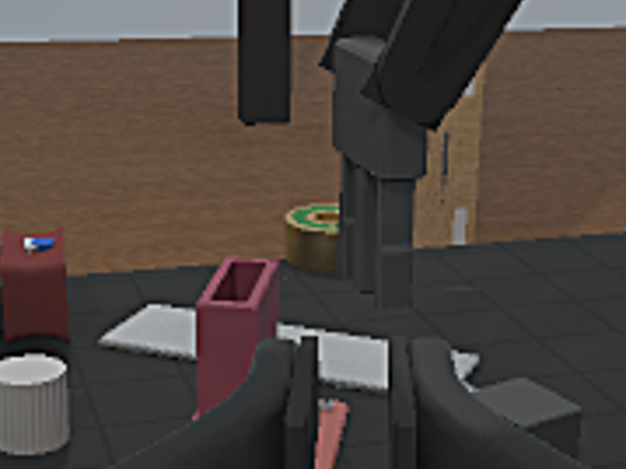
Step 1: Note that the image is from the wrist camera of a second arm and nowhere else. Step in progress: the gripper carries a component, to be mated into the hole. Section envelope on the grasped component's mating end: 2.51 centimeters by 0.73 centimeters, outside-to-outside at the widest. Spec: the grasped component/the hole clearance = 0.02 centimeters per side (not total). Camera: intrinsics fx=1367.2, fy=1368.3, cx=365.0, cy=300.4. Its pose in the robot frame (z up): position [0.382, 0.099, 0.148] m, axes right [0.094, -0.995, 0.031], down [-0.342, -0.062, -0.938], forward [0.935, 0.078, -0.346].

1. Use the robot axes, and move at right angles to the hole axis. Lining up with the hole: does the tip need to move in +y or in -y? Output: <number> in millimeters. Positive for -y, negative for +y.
-28.2
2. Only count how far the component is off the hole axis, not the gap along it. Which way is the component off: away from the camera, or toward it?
toward
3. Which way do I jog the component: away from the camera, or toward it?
away
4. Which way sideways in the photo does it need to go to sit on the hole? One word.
left
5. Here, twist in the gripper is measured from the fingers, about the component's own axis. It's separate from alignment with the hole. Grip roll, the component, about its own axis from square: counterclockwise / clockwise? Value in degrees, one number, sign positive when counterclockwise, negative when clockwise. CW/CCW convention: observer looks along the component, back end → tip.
5
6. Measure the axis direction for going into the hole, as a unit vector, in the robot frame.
[0.00, 0.00, -1.00]
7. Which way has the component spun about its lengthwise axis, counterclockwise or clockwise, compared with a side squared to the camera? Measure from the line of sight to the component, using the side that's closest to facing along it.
counterclockwise
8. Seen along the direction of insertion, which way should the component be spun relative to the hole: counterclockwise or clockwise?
It should be spun clockwise.
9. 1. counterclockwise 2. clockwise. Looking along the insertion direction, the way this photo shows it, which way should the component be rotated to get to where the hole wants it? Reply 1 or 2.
2
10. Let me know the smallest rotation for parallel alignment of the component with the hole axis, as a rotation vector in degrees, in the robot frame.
[0, 0, 0]
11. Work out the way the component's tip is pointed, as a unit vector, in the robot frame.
[0.00, 0.00, -1.00]
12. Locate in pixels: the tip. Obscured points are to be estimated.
(372, 289)
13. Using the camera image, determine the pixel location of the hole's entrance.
(239, 280)
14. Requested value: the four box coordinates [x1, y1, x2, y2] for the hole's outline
[209, 260, 267, 302]
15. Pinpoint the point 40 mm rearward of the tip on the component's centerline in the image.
(379, 99)
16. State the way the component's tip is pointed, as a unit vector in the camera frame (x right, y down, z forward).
[-0.03, 0.94, 0.35]
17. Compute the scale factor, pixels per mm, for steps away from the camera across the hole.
1.6
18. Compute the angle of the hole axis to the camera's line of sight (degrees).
70°
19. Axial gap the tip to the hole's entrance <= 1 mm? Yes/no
yes
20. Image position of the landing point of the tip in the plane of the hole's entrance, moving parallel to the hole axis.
(372, 290)
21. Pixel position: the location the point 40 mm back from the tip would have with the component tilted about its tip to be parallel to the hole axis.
(379, 99)
